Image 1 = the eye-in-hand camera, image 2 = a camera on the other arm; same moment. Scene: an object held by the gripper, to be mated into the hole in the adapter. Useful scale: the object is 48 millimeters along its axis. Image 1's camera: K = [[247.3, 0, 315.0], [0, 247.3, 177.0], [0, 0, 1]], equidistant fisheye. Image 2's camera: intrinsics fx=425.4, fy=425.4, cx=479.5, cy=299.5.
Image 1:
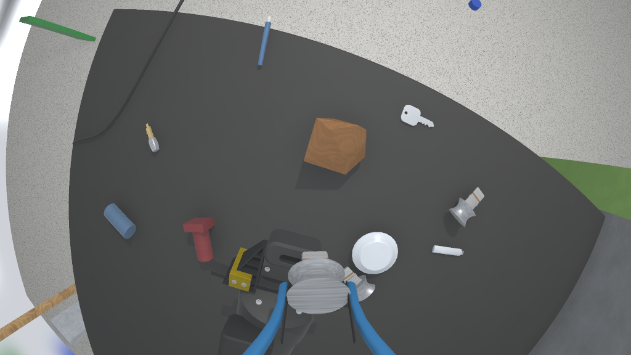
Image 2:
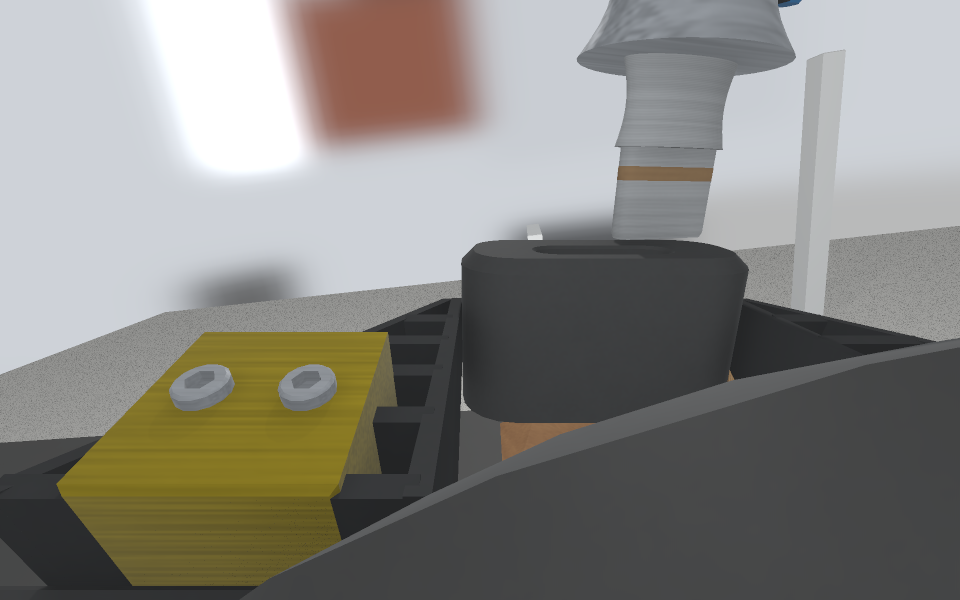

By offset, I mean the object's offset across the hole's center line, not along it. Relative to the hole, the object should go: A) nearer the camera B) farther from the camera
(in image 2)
A
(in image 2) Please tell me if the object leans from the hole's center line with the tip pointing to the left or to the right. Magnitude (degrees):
1 degree left
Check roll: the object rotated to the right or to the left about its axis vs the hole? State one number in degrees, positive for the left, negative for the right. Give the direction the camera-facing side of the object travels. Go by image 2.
-17
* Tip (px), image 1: (314,253)
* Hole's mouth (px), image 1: (293,261)
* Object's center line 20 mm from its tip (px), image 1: (315,269)
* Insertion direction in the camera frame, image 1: [-0.03, -0.20, 0.98]
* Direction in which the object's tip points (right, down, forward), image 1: [-0.05, -0.21, 0.98]
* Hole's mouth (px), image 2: (602,249)
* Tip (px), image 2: (656,236)
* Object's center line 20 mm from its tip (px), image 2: (674,114)
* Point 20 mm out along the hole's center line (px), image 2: (614,107)
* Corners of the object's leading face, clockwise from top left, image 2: (609,236), (688,234), (702,237), (621,240)
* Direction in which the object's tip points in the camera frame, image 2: [-0.02, 0.95, 0.30]
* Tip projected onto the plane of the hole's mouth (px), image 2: (656,238)
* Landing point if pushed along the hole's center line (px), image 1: (314,253)
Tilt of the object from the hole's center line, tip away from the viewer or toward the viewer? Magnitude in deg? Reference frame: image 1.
1 degree toward
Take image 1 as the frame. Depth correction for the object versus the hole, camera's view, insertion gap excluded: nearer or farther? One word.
farther
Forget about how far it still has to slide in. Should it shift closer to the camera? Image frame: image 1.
No
